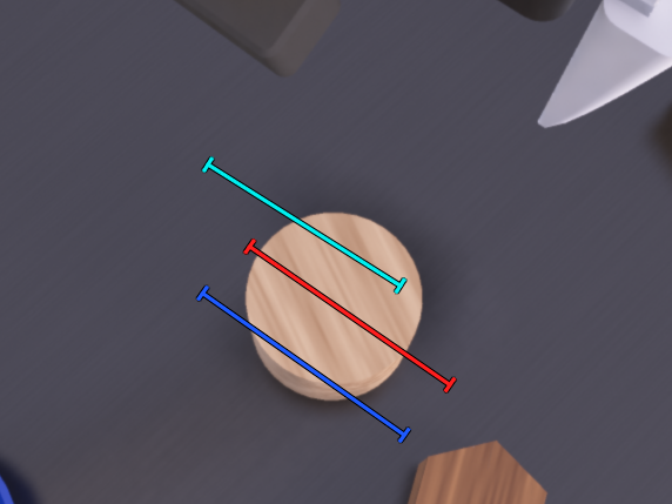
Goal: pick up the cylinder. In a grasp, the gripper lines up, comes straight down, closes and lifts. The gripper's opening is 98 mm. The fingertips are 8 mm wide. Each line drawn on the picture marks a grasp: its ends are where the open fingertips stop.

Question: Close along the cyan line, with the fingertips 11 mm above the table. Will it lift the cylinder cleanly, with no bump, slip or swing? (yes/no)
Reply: no
